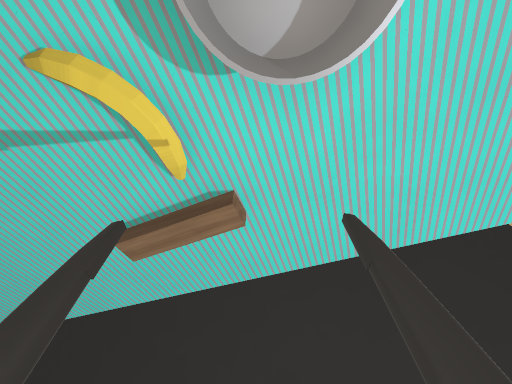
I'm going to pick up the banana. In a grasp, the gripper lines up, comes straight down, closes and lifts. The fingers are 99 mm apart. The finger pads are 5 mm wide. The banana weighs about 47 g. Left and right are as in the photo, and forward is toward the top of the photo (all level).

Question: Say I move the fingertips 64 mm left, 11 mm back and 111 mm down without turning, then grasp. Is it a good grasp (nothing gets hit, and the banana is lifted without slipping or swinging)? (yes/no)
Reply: yes

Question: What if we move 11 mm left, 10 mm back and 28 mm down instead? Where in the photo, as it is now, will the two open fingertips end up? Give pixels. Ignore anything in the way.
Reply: (134, 203) and (303, 197)

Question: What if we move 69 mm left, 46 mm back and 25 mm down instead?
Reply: (61, 251) and (211, 246)

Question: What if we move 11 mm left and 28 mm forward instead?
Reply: (72, 170) and (331, 162)

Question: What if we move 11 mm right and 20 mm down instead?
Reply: (164, 197) and (350, 191)
